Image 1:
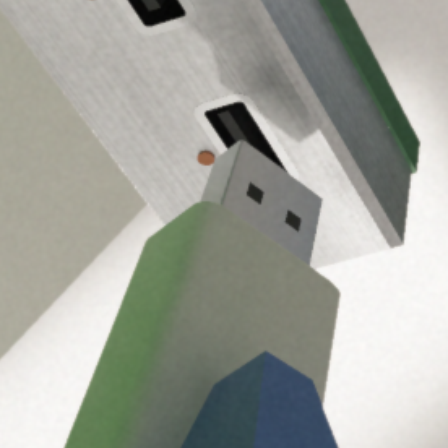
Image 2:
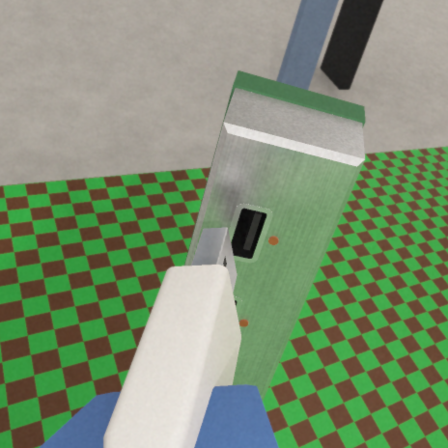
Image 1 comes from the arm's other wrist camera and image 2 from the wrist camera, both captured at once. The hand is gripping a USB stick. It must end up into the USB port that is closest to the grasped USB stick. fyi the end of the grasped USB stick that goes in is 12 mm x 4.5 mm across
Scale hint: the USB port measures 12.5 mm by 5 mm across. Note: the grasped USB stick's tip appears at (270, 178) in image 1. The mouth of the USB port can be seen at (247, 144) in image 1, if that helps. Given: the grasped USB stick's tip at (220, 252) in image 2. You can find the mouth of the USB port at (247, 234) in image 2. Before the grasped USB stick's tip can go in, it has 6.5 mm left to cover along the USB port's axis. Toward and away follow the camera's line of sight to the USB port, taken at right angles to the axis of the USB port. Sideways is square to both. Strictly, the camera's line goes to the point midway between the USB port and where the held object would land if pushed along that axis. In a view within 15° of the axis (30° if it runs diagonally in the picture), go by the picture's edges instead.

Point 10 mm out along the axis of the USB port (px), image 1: (226, 209)
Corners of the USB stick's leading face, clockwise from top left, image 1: (213, 158), (242, 137), (324, 198), (296, 217)
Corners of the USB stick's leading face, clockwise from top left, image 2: (202, 227), (228, 226), (237, 275), (213, 276)
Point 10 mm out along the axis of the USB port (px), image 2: (239, 272)
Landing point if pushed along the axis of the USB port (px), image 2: (226, 228)
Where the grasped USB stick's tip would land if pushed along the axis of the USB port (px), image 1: (281, 138)
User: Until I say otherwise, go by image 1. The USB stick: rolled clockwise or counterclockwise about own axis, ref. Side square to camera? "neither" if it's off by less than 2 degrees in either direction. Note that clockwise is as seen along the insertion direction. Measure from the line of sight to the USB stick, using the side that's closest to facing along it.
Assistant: Clockwise
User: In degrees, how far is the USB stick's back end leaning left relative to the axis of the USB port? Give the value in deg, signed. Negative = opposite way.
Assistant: -1
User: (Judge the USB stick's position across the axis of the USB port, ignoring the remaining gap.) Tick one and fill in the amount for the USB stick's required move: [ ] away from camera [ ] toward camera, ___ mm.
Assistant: Away from camera, 2.3 mm
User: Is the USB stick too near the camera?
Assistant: Yes
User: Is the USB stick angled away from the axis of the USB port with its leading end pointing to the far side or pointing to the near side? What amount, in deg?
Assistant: Far side, 1 degree
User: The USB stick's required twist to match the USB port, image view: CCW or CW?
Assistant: CW
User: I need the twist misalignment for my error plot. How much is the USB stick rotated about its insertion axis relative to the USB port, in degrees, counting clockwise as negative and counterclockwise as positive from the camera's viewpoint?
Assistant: 21°
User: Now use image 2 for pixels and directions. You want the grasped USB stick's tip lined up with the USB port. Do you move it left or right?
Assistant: Right
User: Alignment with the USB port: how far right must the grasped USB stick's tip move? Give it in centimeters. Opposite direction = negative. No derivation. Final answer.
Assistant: +0.41
